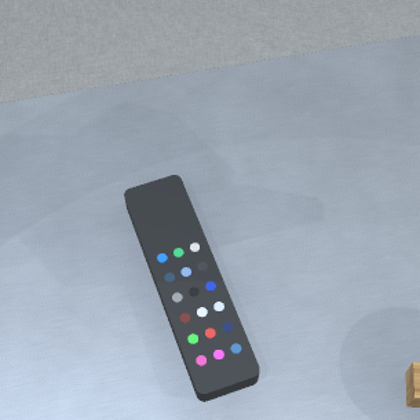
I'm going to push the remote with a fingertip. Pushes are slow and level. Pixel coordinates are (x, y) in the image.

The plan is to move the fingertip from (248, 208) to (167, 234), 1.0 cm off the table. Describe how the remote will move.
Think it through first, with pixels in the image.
In the image, it goes mostly left.
The center of mass is at (188, 282).
The push's line passes above the center of mass.
Pushing left, above the center of mass, turns it counterclockwise.
Answer: It slides, and turns counterclockwise by about 20° (seen from above).
